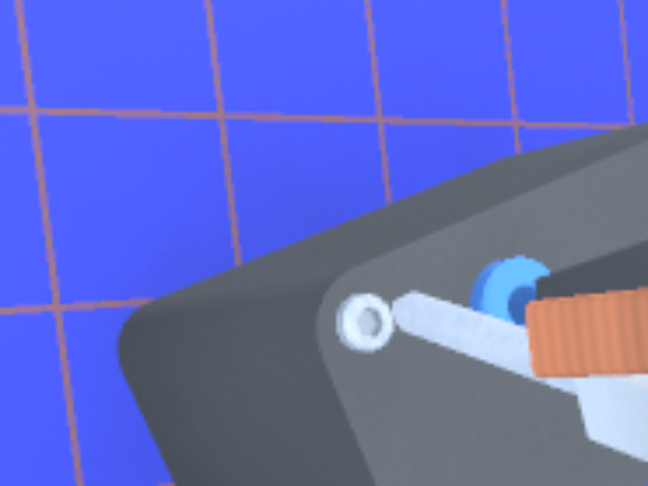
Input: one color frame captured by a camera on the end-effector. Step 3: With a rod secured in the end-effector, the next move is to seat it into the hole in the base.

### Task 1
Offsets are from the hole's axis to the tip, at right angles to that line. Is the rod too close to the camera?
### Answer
Yes.

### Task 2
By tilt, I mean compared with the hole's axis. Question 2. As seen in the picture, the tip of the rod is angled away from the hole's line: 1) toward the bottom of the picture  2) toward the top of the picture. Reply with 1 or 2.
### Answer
2
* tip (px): (400, 308)
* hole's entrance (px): (525, 306)
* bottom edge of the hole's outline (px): (528, 328)
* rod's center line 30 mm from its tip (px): (584, 372)
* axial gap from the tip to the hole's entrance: 3.1 mm
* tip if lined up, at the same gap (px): (542, 305)
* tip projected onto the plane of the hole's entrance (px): (384, 310)
